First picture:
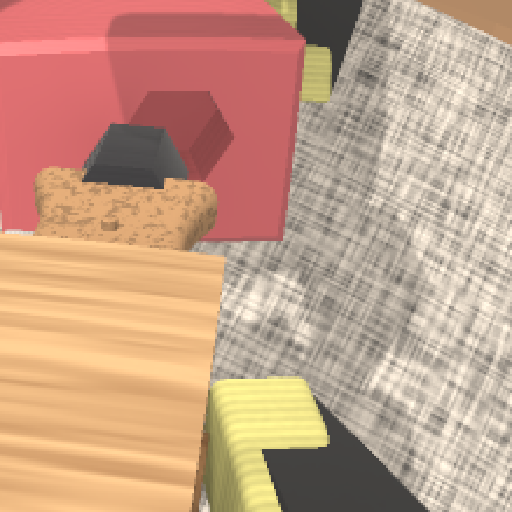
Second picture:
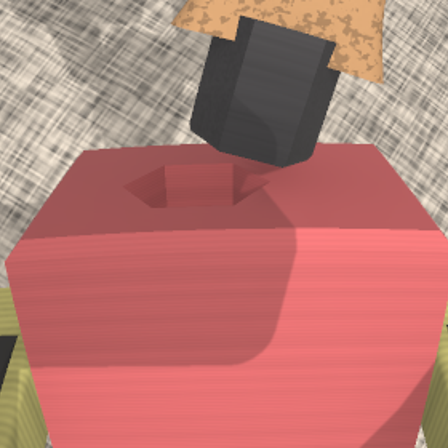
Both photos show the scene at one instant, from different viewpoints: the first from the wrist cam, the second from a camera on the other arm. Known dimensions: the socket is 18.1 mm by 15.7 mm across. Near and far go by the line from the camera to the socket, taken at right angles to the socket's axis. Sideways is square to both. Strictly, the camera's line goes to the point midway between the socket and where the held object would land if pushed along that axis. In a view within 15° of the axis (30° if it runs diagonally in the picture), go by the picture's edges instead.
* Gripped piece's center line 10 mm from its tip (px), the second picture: (272, 68)
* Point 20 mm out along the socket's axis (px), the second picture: (189, 19)
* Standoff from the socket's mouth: 4 mm
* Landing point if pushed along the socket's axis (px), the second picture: (249, 175)
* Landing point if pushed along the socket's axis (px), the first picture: (133, 153)
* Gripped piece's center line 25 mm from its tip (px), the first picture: (109, 245)
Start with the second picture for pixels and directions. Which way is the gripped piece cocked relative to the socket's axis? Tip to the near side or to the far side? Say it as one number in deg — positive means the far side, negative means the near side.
0
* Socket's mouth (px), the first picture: (177, 137)
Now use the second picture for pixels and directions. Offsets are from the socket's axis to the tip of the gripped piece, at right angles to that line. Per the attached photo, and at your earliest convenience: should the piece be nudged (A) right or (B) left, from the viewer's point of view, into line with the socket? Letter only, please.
B
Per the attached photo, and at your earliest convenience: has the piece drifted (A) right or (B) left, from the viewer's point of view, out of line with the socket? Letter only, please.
A
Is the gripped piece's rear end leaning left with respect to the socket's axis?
No
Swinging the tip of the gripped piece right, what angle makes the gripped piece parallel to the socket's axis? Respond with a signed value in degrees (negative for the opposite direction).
16
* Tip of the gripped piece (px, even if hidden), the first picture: (137, 164)
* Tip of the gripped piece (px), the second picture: (249, 144)
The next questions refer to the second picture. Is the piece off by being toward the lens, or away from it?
Away from the lens, 2 mm.
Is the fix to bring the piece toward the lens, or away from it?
Toward the lens, 2 mm.
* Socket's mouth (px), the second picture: (195, 183)
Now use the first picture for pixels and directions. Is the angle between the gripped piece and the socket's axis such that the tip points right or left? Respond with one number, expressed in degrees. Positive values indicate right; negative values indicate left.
15
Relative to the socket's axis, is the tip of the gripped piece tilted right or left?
Right
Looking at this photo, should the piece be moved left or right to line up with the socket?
It should be moved right.
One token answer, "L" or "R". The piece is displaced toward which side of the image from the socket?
L
